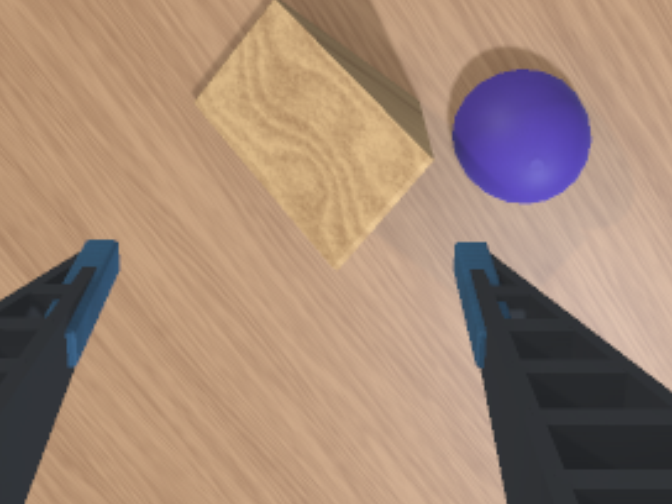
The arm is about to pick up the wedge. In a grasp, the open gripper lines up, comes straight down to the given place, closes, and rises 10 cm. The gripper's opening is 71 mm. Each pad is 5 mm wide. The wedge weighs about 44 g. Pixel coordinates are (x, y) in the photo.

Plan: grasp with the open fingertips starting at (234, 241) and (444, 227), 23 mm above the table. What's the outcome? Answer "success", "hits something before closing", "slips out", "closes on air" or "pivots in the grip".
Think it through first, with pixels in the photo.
Way in: clear.
The fingers overlap it by 21 mm from their tips.
They meet a corner or a slope.
That's too steep for friction to hold.
Answer: slips out
